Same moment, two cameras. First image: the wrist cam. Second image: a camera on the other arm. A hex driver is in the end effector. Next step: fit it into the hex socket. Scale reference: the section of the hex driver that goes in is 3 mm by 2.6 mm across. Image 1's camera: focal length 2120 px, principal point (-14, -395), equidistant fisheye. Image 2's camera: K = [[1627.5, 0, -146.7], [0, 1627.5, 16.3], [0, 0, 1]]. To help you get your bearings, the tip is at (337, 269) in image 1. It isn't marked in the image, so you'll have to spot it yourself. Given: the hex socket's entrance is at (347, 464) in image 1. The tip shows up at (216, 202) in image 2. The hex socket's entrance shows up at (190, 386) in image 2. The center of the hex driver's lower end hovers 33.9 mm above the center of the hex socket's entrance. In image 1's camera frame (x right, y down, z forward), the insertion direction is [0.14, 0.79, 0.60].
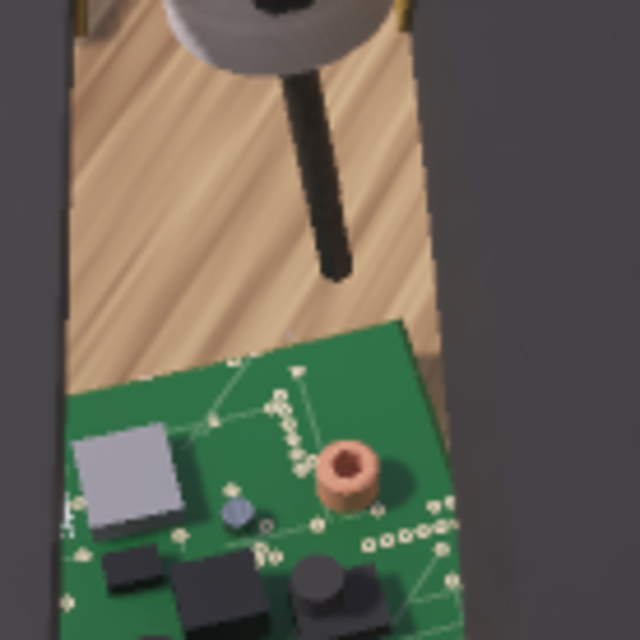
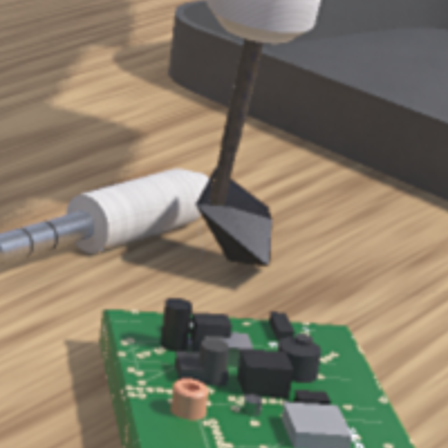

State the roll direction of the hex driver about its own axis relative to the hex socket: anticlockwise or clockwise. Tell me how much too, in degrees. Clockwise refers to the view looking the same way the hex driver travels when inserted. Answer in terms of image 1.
Can't tell exactly from this view: probably between 23° clockwise and 18° anticlockwise. I'd look again from closer, or from another side.
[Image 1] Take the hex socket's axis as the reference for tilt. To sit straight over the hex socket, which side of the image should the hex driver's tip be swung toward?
Left
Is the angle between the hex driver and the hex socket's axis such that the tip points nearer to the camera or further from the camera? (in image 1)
nearer
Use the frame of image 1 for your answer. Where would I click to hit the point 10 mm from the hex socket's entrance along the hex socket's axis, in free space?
(346, 412)
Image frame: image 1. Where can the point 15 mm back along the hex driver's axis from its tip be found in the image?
(315, 155)
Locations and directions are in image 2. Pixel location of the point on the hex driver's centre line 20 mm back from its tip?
(242, 92)
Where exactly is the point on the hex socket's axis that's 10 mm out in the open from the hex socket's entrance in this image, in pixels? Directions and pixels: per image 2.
(197, 333)
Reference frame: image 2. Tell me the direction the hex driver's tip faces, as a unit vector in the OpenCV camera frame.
[-0.13, 0.93, 0.33]
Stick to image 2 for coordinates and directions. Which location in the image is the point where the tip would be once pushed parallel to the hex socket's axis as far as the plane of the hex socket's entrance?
(194, 387)
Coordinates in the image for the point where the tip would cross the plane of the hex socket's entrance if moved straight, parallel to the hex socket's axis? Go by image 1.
(341, 465)
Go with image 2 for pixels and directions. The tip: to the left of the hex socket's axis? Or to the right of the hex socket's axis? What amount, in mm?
1 mm right
